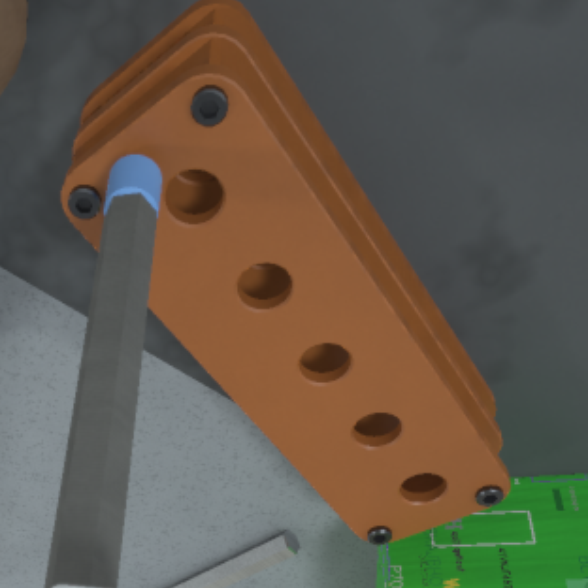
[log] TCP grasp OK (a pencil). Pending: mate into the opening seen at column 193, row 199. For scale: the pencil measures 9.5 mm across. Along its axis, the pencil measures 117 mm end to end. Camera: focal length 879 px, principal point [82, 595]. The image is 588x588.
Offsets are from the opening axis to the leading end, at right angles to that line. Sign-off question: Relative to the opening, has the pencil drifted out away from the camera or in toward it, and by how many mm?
In toward the camera, 4 mm
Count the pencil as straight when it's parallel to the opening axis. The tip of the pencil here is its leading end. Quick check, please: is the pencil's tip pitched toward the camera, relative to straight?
Yes
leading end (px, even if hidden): [135, 176]
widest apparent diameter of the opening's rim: 59 px
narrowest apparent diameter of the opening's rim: 54 px
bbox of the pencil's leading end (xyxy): [115, 156, 156, 195]
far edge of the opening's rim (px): [189, 225]
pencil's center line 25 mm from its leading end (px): [124, 264]
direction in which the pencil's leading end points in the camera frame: [0.11, -0.84, 0.54]
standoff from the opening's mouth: 2 mm
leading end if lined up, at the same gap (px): [193, 205]
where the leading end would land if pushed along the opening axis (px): [137, 170]
